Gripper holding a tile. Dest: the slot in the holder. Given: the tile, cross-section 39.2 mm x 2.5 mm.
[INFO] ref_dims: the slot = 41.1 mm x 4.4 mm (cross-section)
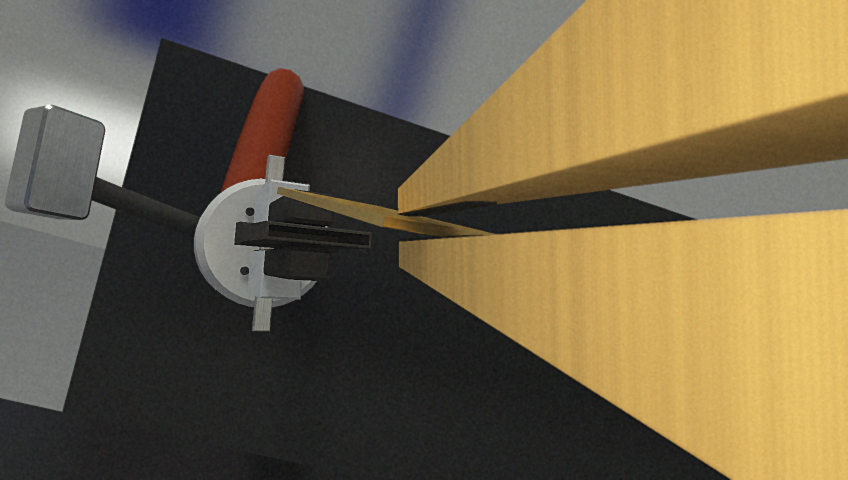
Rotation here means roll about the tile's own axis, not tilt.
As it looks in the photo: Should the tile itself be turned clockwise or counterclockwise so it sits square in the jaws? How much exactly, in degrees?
counterclockwise, 8°
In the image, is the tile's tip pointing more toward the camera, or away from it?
away
